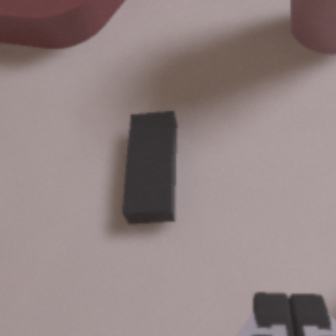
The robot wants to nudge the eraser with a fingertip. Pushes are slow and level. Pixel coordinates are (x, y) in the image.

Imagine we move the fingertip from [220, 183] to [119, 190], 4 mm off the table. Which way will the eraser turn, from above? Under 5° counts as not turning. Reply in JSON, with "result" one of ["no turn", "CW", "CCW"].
{"result": "CW"}
